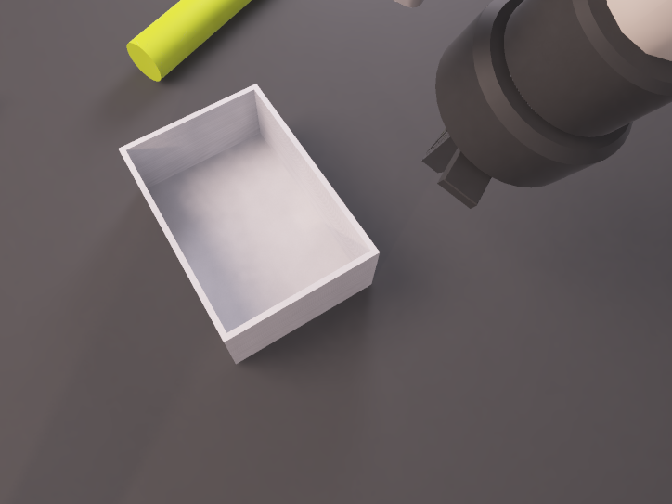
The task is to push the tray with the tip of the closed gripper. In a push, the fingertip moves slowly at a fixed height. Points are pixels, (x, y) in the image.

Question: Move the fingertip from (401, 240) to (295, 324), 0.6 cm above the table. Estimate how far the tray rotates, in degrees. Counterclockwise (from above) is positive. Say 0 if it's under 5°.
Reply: -33
